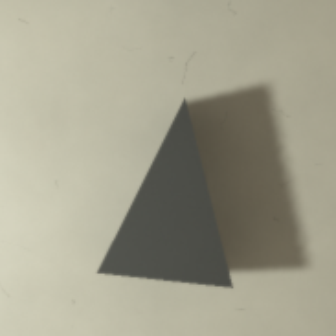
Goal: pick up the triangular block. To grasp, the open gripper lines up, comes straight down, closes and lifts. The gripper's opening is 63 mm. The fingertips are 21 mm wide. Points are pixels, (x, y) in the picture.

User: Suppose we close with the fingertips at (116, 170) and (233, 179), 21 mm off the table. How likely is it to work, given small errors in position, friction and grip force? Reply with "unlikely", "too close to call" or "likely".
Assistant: likely
